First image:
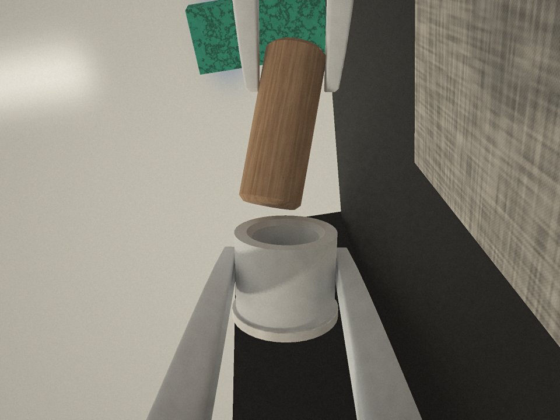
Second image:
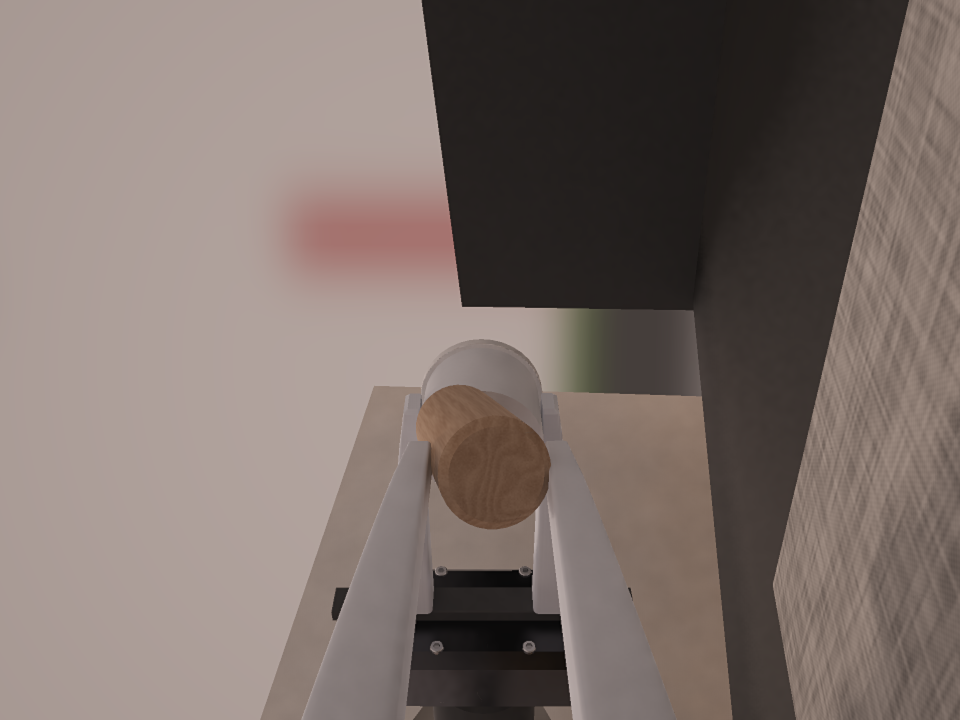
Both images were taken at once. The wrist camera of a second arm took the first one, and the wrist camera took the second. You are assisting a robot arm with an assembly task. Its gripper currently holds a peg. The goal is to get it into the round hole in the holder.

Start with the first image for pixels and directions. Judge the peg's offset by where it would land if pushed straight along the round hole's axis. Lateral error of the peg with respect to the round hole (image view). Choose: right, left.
Left
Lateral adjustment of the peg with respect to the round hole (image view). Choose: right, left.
Right
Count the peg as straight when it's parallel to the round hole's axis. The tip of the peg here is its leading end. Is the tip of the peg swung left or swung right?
It's swung left.
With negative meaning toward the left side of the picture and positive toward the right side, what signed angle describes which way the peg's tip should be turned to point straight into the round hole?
+10°
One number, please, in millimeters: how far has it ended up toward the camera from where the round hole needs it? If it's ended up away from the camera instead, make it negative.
-11 mm
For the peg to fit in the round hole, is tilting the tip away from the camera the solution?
Yes
